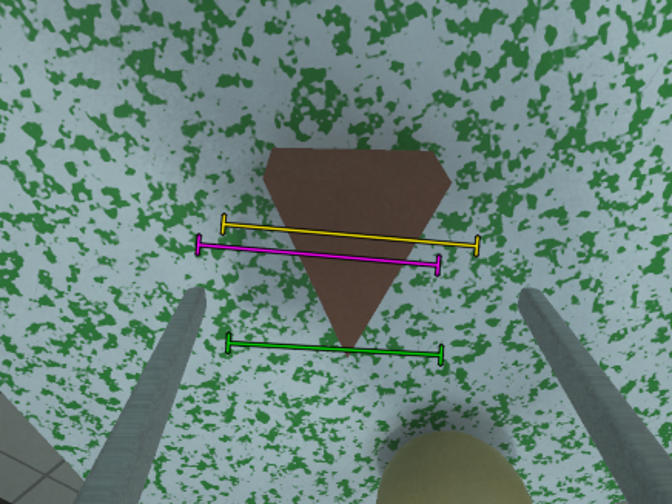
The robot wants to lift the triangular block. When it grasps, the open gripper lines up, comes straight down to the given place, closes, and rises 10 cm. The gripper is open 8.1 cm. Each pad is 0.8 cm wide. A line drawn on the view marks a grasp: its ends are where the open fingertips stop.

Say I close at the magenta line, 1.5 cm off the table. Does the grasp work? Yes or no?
Yes
